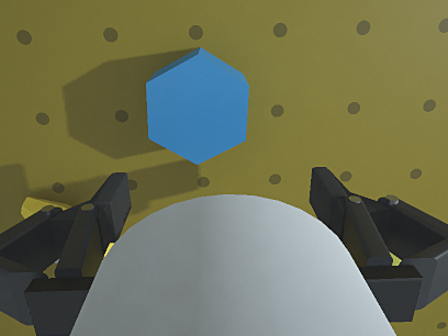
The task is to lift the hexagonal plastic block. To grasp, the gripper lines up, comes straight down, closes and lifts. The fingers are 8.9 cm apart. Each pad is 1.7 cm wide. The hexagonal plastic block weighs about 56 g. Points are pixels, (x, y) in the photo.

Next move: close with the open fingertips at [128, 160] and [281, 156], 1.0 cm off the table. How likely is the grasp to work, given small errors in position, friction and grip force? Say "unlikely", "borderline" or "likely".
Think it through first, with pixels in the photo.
Way in: clear.
The fingers overlap it by 2.1 cm from their tips.
They meet a corner or a slope.
That's too steep for friction to hold.
Answer: unlikely
